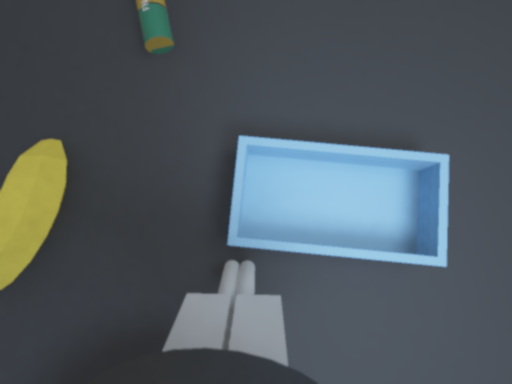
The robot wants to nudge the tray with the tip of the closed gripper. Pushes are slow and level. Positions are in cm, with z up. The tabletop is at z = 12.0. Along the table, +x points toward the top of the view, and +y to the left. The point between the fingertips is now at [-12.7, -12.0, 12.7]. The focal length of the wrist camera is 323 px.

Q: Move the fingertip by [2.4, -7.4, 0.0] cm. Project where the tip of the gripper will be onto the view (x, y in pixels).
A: [380, 230]

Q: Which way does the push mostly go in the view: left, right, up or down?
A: right

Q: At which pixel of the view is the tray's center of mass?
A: [332, 202]

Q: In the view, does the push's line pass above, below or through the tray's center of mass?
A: Below it

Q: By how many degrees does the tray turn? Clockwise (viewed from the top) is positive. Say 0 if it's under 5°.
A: -13
